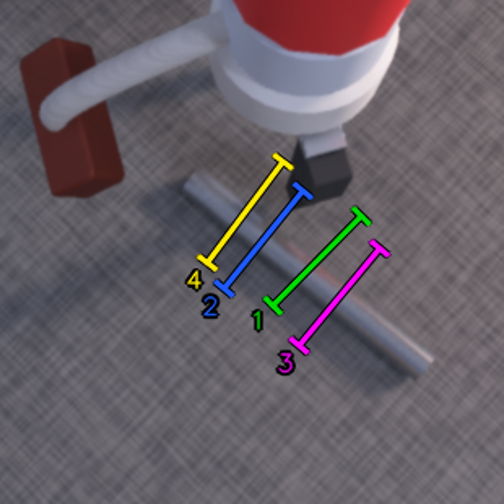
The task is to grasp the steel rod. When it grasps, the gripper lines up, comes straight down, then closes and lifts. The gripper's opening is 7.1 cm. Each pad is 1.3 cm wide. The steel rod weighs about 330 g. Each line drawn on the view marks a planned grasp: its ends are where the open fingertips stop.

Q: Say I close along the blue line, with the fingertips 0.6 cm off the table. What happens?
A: It's held firmly, and lifts cleanly.
